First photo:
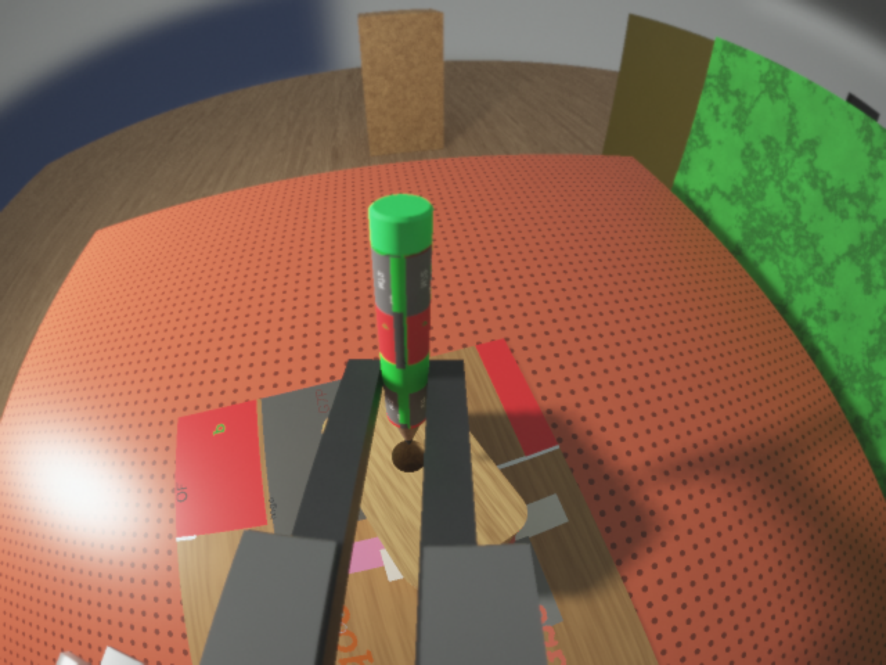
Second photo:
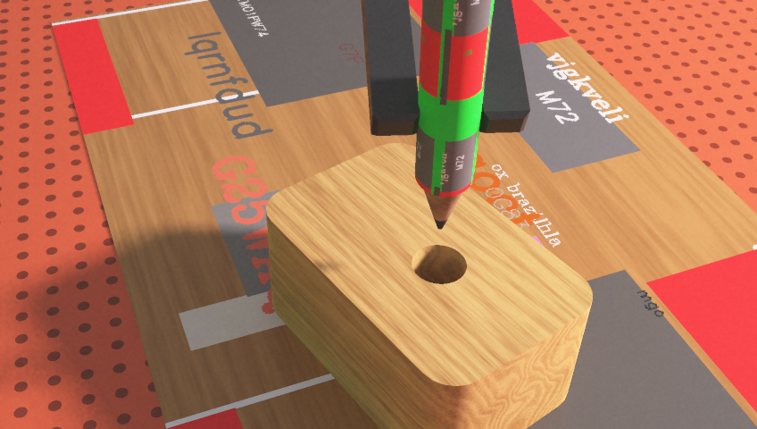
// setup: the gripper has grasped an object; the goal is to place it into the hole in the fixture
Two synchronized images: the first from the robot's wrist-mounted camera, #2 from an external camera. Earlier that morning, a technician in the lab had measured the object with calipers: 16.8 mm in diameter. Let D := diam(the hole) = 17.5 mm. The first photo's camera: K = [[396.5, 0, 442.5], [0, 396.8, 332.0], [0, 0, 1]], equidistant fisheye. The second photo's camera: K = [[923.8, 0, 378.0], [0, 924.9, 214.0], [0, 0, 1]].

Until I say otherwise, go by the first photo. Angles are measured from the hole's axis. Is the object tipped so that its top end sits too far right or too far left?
right
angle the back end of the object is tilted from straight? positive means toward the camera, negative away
-7.2°
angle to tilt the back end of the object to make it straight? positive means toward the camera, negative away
+7.2°
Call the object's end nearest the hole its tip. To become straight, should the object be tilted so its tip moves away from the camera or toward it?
It should be tilted so its tip moves away from the camera.
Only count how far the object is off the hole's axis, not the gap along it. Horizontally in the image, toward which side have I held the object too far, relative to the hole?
The right.
